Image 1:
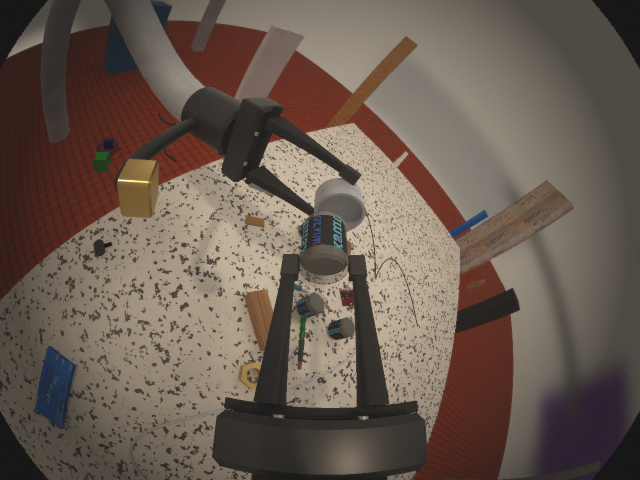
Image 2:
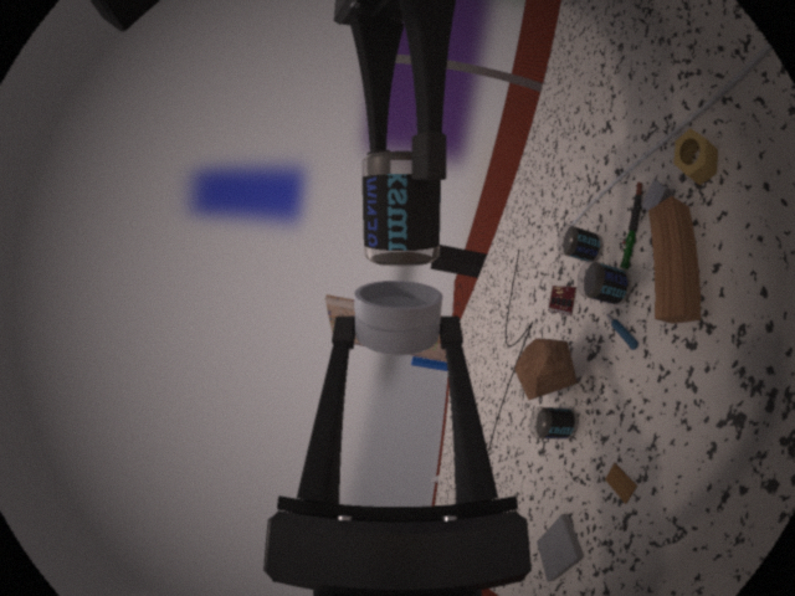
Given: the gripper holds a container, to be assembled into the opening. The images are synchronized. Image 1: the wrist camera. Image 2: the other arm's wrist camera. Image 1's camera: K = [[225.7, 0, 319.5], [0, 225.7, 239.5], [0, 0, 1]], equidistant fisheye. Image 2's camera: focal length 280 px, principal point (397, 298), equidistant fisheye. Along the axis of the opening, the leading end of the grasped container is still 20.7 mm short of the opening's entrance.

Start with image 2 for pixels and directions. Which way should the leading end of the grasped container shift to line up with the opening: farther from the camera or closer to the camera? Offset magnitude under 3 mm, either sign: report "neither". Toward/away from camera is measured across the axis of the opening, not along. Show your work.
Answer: Image 2: leading end at (401, 258), opening at (398, 292)
Image 1: leading end at (324, 225), opening at (339, 214)
Let g be the gap along the axis, d the offset away from image 2's camera, and s the offset to the right in image 2
s ≈ 0.7 mm
In image 2 it looks 15.0 mm out along the axis: 0.95 g + 0.32 d = 15.0
In image 1 it looks -12.2 mm across the axis (right is positive): 0.83 d - 0.56 s = -12.2
Solving: g = 20.6 mm, d = -14.2 mm
Final answer: farther
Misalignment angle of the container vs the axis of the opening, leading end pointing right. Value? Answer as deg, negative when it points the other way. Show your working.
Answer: Leading end at (401, 258)
30 mm back along its center line: (401, 188)
If it were straight, that would be at (404, 188)
The difference has a component of 3.1 px left
At about 2.42 px/mm, that's 3.1 / 2.42 = 1.3 mm
Its tail end leans asin(1.3 / 30) = 2° that way, so its leading end points right
Final answer: 2
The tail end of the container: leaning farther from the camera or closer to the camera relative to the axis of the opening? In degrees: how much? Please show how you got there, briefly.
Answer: If it were straight, the container would be seen about 78° from end-on
It's seen about 77° from end-on
Its tail end leans 78 - 77 = 1° closer to the camera, so its leading end points farther from the camera
Final answer: closer, 1°
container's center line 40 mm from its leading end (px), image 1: (323, 267)
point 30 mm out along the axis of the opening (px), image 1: (341, 240)
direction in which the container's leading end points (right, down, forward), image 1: [0.02, -0.71, 0.70]
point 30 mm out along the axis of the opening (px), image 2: (401, 233)
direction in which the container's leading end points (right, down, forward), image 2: [0.01, 0.93, 0.36]
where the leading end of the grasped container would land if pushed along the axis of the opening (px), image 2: (399, 303)
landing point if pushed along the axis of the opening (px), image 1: (324, 208)
